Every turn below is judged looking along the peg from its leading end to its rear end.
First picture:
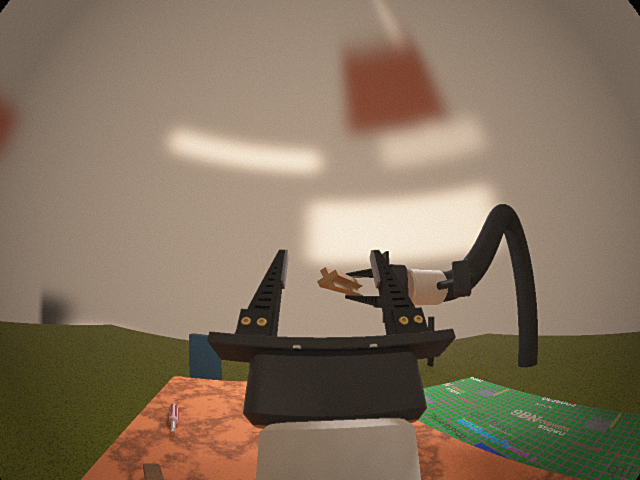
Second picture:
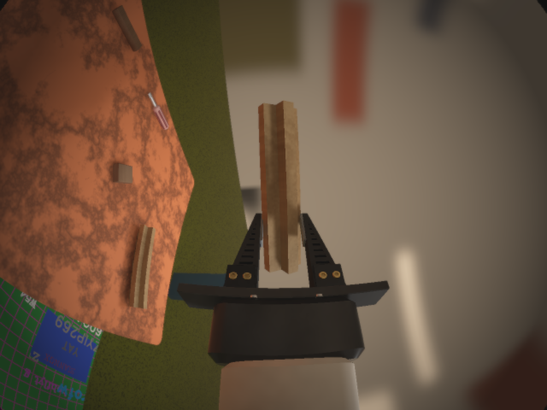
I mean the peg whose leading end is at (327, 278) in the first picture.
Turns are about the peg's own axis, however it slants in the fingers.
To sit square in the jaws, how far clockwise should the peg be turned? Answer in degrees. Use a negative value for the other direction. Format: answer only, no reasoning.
29
